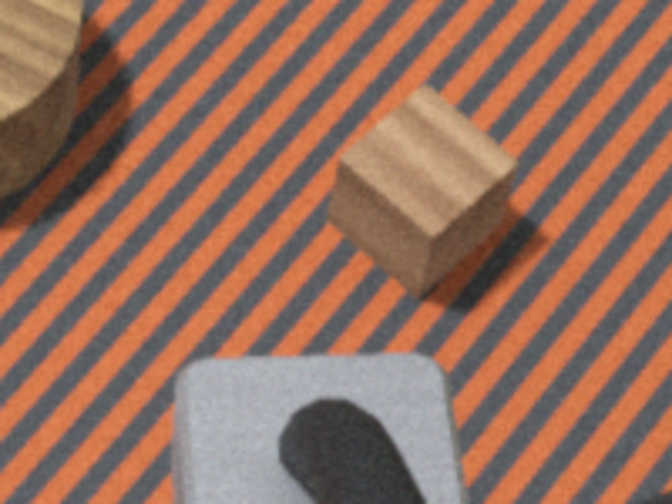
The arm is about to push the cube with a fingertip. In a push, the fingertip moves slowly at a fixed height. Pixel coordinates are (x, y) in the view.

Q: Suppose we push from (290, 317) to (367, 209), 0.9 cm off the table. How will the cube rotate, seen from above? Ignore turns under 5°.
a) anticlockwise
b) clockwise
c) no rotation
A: b
